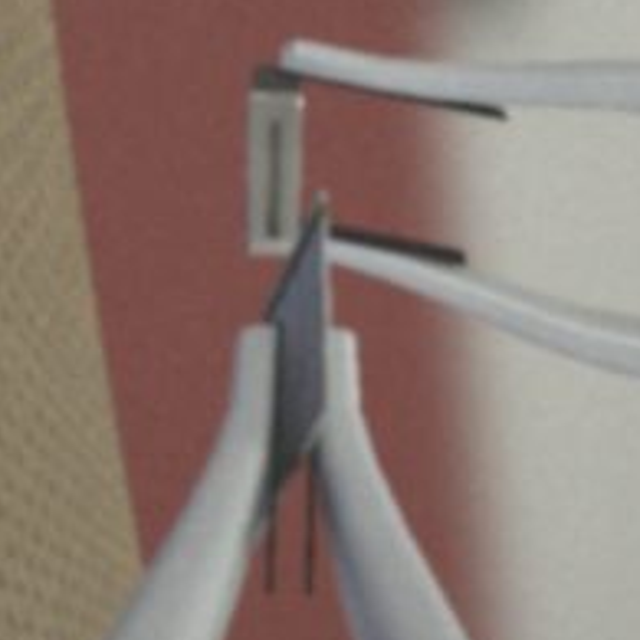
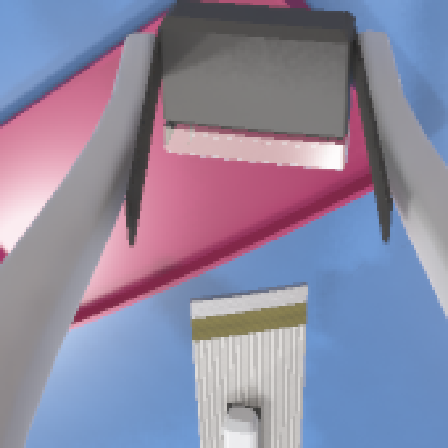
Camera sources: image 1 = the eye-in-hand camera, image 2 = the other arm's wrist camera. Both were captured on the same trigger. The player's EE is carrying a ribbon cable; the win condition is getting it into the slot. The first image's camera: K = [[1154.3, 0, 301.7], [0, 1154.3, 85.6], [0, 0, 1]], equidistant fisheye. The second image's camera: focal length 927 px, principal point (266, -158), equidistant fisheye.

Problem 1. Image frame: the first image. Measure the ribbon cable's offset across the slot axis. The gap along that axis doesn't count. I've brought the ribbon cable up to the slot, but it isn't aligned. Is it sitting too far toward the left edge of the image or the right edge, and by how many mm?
The right edge, 4.0 mm
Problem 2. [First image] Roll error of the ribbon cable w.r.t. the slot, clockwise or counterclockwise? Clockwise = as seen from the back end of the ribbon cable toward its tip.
clockwise
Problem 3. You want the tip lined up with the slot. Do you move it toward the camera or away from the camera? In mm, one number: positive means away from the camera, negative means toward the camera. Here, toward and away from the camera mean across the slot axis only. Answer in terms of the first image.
1.1
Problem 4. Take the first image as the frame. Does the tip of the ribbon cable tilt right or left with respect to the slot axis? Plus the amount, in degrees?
0.0 degrees
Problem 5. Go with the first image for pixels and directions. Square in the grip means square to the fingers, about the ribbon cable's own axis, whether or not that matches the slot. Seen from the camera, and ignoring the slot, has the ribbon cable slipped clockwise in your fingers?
Yes
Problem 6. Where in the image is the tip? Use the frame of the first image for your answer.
(295, 249)
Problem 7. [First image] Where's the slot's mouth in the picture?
(273, 181)
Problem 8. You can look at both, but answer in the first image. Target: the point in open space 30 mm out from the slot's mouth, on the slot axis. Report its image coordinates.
(266, 258)
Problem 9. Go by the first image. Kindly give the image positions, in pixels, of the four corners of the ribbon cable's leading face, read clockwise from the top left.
(320, 188), (327, 191), (270, 306), (264, 304)
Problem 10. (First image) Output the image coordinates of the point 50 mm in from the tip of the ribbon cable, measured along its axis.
(289, 445)
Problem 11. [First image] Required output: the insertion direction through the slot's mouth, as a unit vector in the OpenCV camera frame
[0.01, -0.29, 0.96]
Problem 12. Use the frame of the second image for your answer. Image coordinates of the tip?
(249, 292)
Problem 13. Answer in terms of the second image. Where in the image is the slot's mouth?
(258, 147)
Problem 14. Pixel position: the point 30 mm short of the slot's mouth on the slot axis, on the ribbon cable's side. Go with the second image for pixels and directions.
(258, 283)
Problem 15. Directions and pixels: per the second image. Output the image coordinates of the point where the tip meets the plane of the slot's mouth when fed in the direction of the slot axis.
(247, 161)
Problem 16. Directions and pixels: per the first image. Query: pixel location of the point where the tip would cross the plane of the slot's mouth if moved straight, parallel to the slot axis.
(297, 177)
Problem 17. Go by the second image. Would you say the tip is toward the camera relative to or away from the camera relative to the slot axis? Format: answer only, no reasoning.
toward
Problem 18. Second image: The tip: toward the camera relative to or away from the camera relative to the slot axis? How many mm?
toward, 3.8 mm
